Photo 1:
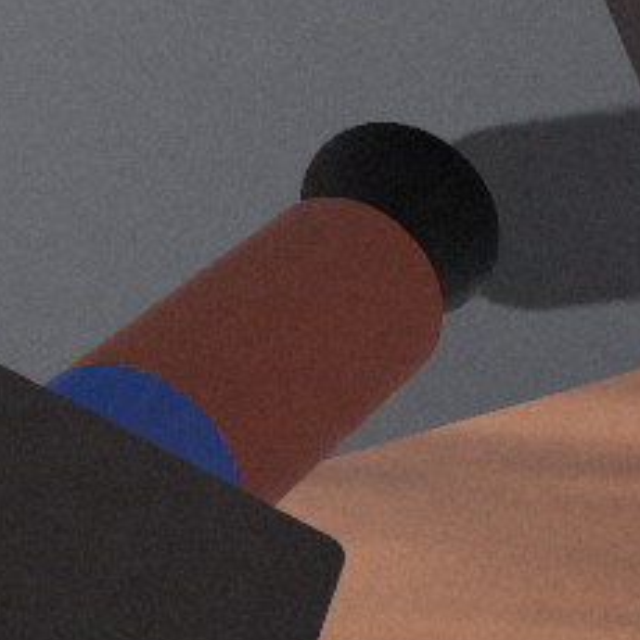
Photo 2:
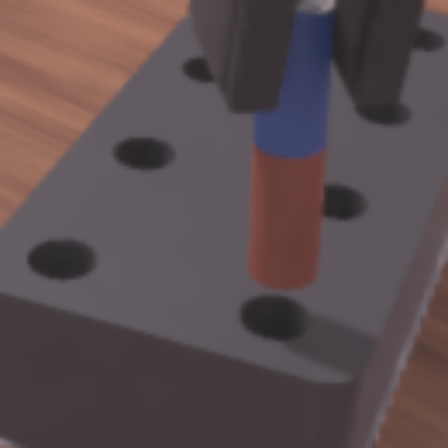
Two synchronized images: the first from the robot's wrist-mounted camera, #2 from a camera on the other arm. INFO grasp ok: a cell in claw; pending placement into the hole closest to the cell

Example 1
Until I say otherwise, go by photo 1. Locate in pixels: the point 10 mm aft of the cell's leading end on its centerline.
(261, 366)
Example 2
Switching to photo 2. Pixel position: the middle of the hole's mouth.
(275, 317)
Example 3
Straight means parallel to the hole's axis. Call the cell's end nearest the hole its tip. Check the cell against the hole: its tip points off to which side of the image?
Right
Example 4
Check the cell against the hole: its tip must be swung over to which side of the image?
Left
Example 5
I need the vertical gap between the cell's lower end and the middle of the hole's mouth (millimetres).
9.0 mm
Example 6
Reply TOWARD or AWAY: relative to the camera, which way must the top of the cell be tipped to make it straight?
TOWARD
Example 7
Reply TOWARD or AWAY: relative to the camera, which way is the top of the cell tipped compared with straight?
AWAY
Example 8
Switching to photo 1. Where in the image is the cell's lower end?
(351, 291)
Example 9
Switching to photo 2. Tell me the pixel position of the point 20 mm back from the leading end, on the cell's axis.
(288, 154)
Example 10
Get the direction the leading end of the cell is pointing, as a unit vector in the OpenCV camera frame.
[0.05, 0.75, 0.66]
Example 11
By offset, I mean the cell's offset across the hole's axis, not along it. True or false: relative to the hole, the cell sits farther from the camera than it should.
False
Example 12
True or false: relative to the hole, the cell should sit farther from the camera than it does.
True
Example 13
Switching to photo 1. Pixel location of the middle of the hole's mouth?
(399, 222)
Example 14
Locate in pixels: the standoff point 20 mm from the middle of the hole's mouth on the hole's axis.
(257, 370)
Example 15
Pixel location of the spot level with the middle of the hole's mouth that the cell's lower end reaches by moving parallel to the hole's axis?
(410, 229)
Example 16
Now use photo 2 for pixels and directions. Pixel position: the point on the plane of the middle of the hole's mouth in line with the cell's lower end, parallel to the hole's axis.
(276, 319)
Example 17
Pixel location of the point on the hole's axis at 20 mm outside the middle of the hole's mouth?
(289, 209)
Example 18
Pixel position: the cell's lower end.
(282, 272)
